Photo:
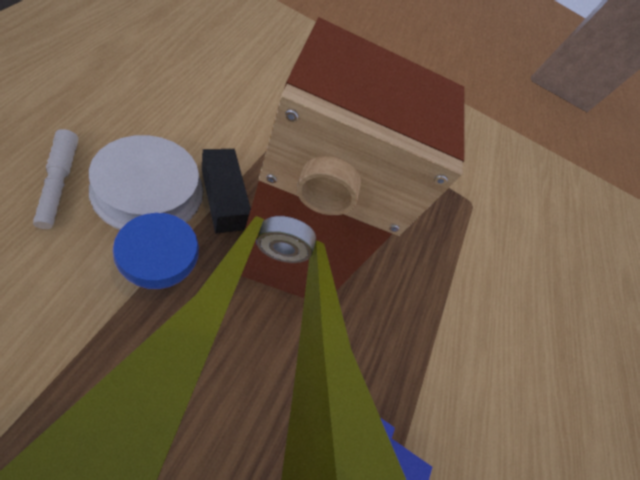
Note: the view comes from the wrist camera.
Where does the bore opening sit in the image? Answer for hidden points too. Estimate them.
x=326, y=195
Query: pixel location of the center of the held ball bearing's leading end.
x=288, y=233
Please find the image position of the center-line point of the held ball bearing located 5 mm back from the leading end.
x=285, y=244
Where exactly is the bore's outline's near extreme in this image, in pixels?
x=332, y=179
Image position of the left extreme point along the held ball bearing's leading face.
x=261, y=226
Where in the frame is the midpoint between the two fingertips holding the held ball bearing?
x=287, y=235
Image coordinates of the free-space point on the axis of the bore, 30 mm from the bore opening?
x=308, y=258
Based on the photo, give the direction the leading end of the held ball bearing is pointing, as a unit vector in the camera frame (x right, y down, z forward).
[0.18, -0.82, 0.55]
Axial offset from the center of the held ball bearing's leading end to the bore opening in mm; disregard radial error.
23 mm
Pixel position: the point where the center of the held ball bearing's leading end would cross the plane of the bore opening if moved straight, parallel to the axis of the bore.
x=303, y=188
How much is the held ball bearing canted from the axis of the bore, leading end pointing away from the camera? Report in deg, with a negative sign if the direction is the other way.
0
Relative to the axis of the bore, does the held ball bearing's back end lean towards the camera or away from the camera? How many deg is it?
0°
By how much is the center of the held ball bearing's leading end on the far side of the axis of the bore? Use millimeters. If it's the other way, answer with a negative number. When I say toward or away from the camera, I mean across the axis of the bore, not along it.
0
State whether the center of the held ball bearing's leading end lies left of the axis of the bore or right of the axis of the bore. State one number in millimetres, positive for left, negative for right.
+10
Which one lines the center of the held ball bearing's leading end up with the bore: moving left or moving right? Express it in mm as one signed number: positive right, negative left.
+10
